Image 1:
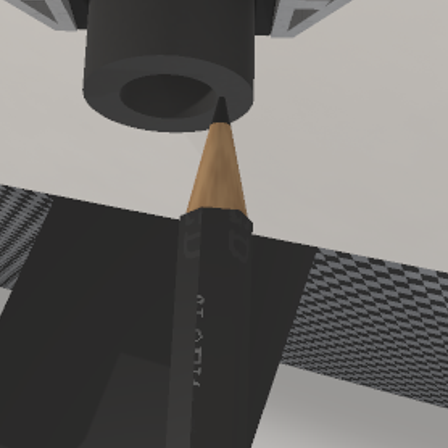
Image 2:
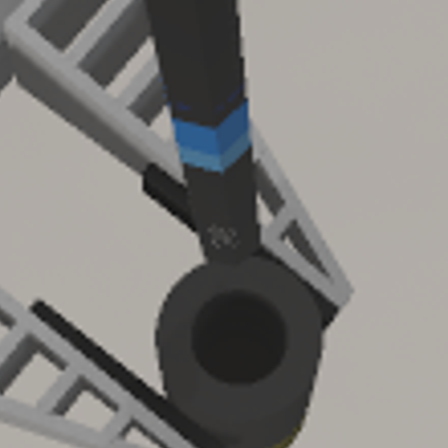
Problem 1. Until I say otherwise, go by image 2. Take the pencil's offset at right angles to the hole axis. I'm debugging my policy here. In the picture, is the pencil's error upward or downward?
Upward
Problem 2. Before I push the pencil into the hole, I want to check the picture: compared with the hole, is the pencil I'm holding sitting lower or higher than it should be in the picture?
higher
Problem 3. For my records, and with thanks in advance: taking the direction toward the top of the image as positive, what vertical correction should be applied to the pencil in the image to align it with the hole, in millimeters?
-8 mm
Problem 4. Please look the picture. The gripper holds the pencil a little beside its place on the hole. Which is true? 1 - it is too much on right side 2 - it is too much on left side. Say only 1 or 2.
2
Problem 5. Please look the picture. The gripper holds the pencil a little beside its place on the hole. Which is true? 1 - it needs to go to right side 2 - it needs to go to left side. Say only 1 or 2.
1
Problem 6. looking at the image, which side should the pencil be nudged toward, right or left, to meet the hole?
right
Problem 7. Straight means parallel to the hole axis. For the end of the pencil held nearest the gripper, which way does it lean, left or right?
left
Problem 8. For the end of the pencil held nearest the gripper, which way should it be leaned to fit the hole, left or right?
right
